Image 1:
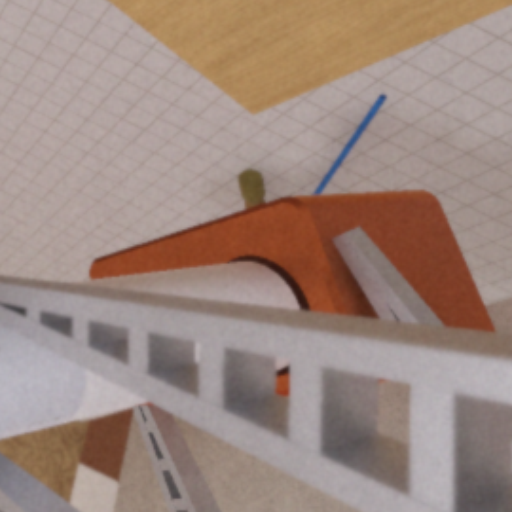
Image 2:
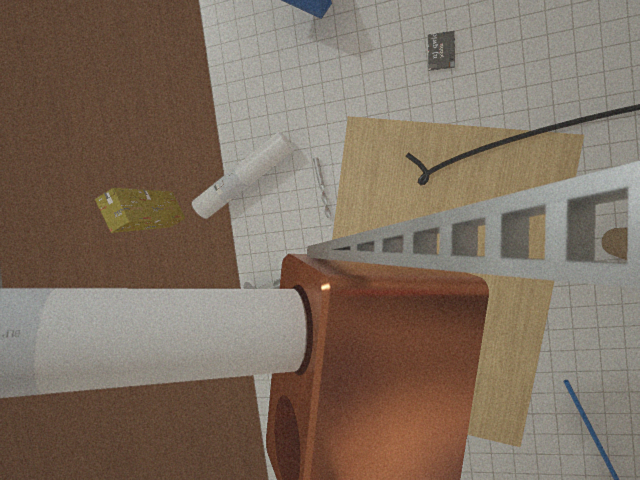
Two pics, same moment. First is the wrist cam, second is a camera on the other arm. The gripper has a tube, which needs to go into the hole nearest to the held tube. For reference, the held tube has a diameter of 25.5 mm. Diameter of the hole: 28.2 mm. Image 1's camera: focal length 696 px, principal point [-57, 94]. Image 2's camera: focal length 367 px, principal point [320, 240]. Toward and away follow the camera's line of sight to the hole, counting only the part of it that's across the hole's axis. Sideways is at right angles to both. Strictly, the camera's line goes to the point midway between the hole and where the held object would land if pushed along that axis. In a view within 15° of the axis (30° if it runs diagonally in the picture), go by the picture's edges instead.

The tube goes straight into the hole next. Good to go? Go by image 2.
Yes. It's lined up and straight, so slide it straight in.
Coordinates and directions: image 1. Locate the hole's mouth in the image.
[258, 314]
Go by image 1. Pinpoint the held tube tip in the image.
[256, 314]
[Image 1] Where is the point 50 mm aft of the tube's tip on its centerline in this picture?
[99, 343]
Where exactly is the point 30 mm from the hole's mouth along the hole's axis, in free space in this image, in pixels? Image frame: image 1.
[170, 330]
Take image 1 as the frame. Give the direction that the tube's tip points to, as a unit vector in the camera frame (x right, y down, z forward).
[0.87, 0.04, 0.49]
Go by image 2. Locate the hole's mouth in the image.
[297, 328]
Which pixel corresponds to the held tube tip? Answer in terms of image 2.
[294, 328]
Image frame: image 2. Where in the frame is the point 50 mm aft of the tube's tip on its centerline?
[117, 336]
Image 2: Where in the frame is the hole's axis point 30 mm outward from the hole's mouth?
[198, 333]
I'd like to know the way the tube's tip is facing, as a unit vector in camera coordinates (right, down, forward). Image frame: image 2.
[0.92, 0.05, 0.38]
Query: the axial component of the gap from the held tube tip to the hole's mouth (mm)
0.8 mm
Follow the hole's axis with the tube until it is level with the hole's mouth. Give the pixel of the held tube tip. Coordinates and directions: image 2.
[297, 328]
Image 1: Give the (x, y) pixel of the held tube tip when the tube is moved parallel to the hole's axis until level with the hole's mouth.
[258, 314]
